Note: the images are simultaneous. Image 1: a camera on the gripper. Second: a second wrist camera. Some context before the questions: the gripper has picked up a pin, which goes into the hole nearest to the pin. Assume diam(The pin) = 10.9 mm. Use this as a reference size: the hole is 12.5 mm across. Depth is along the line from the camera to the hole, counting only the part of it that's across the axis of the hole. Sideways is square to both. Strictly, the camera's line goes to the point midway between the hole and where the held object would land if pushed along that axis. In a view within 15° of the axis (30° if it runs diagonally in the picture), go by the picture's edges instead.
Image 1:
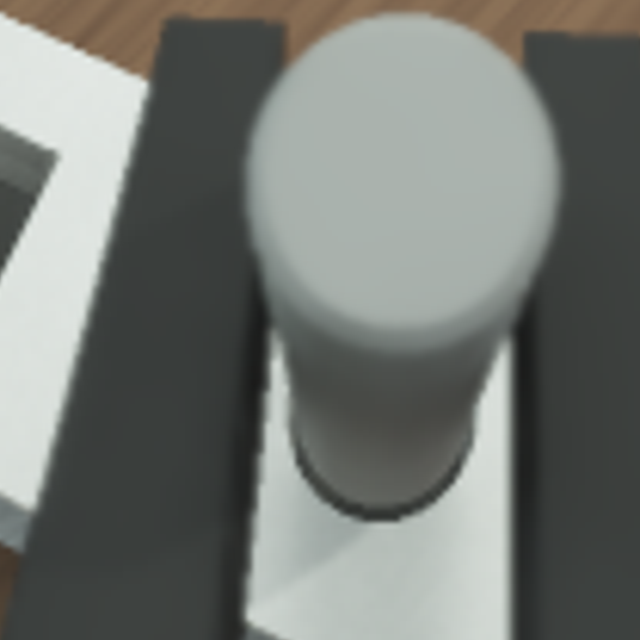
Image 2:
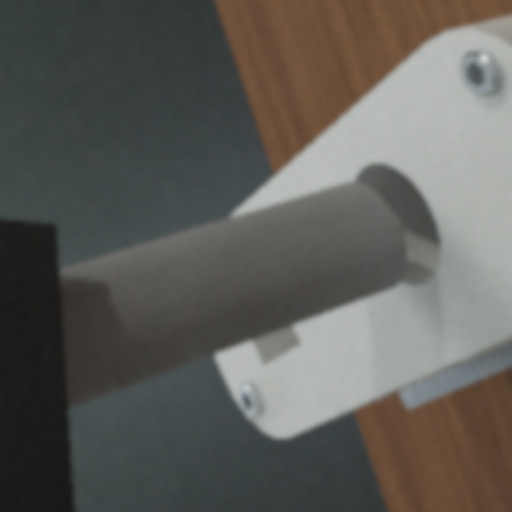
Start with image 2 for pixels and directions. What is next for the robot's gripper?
It's lined up and straight, so push it straight in.

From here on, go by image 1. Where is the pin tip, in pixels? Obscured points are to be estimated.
(382, 405)

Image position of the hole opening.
(382, 407)

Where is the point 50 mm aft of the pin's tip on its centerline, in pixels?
(394, 266)

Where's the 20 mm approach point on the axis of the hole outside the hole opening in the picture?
(383, 363)

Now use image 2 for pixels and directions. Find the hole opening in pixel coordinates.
(394, 223)

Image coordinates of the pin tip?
(370, 233)

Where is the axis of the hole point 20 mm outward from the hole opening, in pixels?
(239, 274)

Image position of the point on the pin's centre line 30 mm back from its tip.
(123, 317)

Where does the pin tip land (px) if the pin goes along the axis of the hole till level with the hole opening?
(395, 225)

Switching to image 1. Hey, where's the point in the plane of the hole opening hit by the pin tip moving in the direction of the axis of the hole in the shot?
(382, 412)
